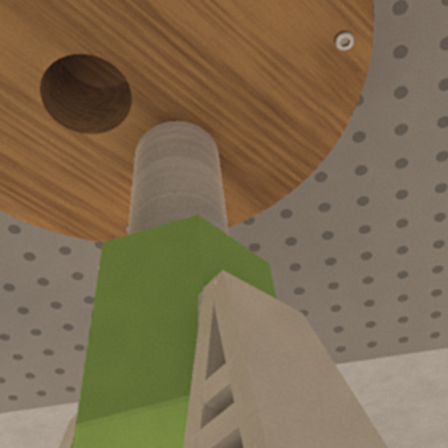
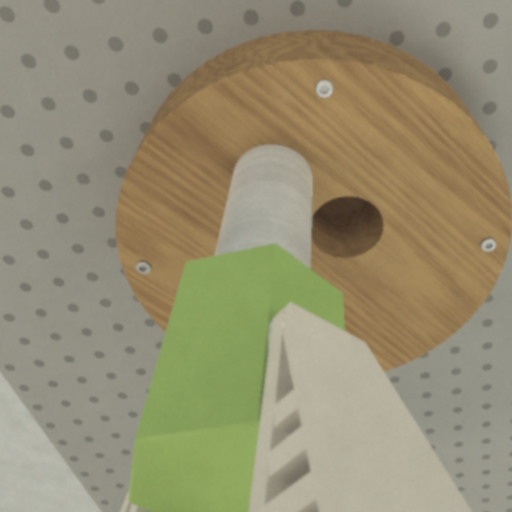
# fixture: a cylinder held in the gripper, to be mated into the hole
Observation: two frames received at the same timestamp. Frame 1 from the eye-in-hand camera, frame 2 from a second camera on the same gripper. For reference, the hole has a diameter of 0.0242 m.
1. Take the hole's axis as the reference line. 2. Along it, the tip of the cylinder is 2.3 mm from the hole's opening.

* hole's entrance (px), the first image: [86, 95]
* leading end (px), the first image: [177, 158]
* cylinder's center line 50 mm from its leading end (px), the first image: [179, 276]
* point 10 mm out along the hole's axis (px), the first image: [80, 114]
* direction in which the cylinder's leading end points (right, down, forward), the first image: [-0.09, -0.57, 0.82]
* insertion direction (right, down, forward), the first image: [-0.04, -0.62, 0.78]
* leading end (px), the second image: [272, 179]
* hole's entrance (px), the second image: [346, 228]
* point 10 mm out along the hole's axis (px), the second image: [349, 246]
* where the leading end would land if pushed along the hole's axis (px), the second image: [273, 176]
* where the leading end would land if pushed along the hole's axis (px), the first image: [177, 153]

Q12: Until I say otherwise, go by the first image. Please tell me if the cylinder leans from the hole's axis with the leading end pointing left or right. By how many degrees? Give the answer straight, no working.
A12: left, 2°

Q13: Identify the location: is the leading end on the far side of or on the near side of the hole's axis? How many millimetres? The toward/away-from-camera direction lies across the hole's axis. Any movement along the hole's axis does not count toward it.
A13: far side, 13 mm

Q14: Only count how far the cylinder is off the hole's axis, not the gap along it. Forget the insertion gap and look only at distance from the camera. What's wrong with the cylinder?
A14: Too far from the camera.

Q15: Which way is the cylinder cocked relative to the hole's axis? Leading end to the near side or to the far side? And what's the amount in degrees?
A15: far side, 4°

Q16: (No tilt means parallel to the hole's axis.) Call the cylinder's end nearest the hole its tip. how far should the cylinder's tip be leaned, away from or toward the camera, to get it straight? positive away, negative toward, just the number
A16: -4°
